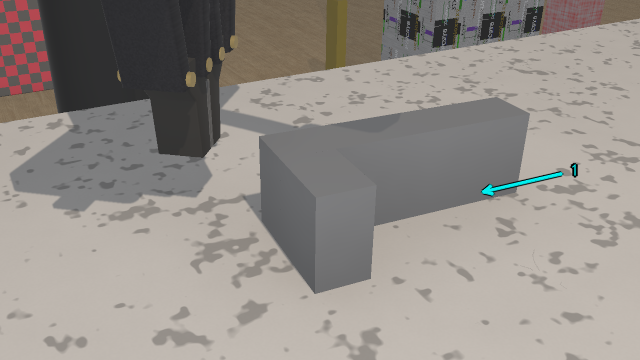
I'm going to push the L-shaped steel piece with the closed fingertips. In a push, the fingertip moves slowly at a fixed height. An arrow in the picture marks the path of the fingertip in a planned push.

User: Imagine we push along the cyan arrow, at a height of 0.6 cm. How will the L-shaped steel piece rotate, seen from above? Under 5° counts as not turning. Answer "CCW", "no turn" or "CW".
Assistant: no turn
